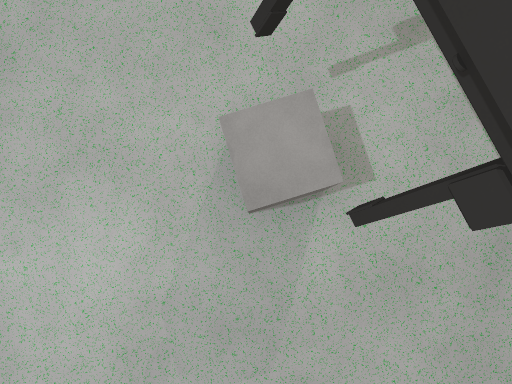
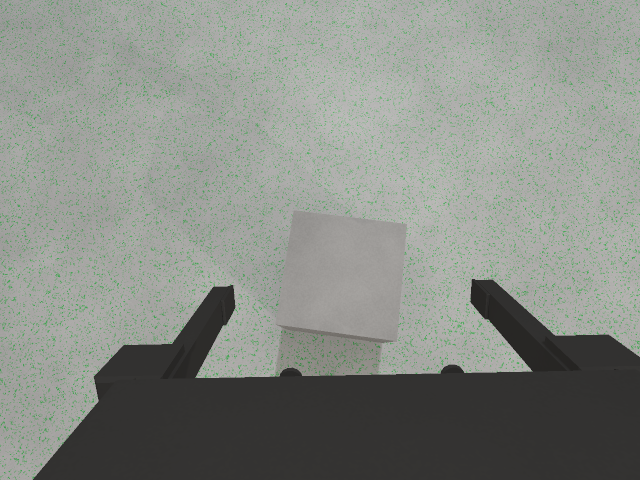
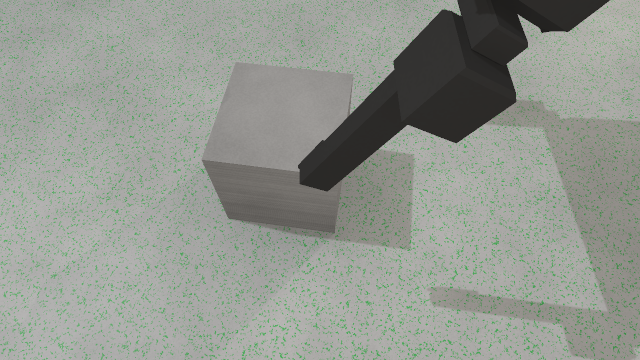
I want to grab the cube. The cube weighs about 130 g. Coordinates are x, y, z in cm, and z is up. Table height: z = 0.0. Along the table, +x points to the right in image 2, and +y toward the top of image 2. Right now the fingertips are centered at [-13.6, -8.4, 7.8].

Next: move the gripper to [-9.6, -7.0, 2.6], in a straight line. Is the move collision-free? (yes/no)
no

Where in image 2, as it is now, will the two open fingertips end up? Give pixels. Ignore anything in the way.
[336, 281] and [513, 276]

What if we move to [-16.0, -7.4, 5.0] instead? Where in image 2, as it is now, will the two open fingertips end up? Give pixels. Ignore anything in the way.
[198, 282] and [395, 277]

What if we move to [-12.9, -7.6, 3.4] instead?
[269, 291] and [452, 286]
